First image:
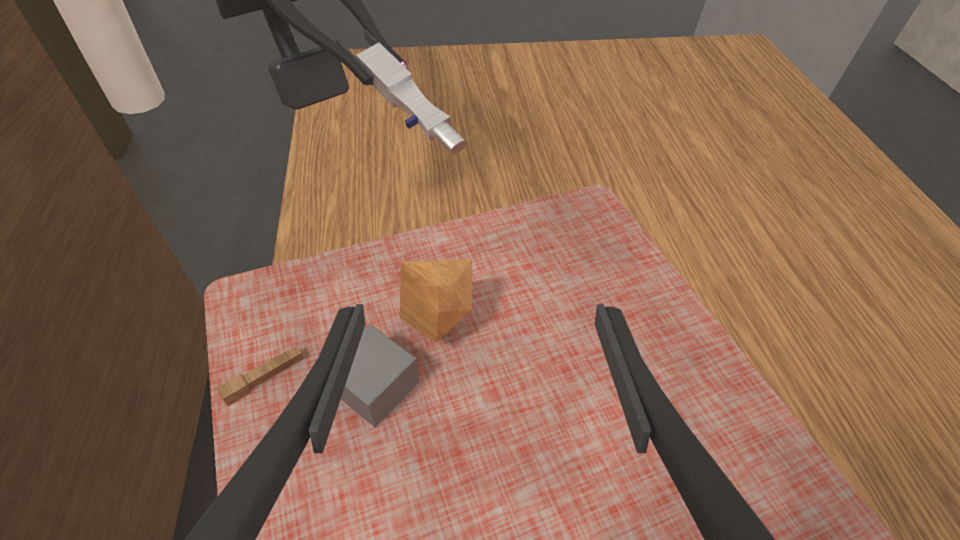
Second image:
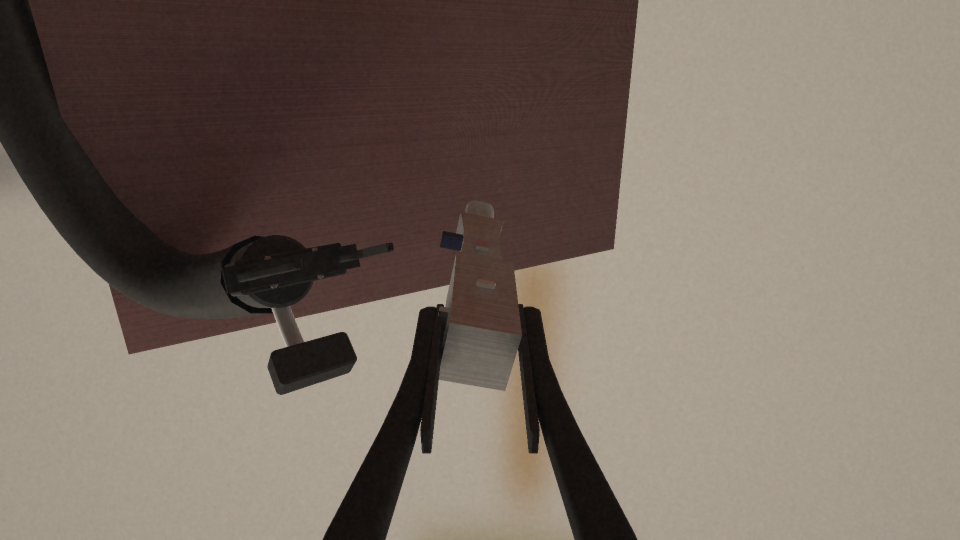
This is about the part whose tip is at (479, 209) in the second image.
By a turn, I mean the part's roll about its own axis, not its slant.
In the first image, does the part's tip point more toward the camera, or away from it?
toward

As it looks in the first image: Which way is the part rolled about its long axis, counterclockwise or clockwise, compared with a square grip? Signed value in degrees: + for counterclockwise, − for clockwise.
12

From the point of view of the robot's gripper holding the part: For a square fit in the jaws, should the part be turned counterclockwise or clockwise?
counterclockwise
